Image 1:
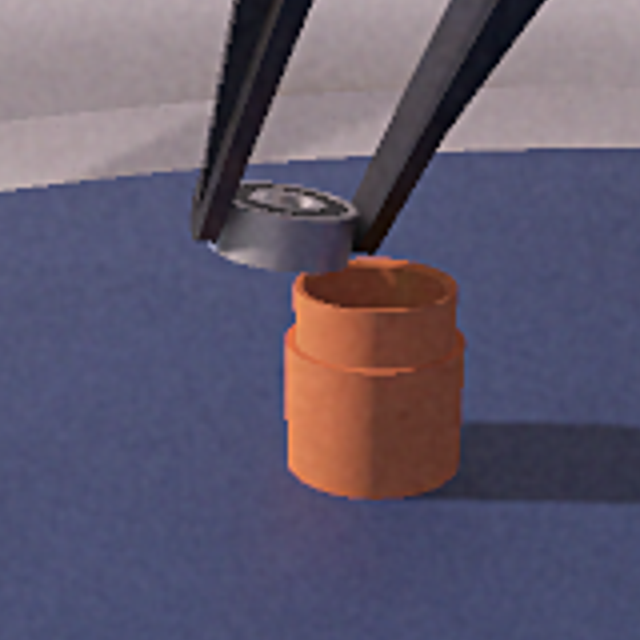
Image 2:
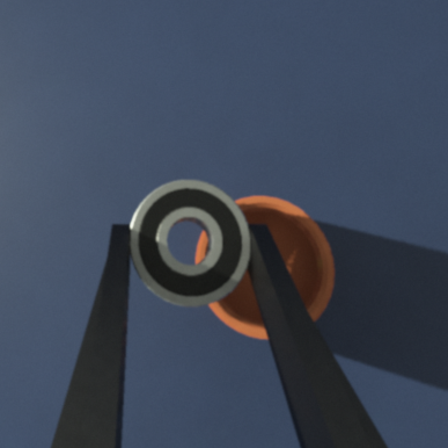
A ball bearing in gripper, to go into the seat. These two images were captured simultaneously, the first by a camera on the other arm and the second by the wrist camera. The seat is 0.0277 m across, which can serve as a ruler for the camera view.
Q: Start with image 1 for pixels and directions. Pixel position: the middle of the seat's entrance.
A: (376, 284)
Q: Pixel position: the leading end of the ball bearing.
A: (279, 251)
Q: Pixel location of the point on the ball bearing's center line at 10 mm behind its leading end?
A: (287, 202)
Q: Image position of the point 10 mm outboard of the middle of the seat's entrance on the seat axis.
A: (377, 236)
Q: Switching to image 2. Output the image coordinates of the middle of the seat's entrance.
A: (264, 263)
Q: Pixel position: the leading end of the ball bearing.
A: (186, 243)
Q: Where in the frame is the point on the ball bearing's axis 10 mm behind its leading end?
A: (189, 240)
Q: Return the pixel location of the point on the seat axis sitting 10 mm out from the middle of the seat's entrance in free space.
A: (266, 263)
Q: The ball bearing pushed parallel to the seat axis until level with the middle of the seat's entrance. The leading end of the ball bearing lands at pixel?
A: (189, 244)
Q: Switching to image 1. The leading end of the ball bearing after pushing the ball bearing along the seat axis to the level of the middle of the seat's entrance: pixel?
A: (279, 284)
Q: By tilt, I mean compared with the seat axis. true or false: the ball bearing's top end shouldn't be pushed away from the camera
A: true
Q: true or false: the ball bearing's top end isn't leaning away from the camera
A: false
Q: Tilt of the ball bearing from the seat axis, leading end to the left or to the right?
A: Left
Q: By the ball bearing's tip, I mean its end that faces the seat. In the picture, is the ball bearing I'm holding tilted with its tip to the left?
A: Yes
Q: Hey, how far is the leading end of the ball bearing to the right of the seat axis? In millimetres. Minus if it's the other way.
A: -19
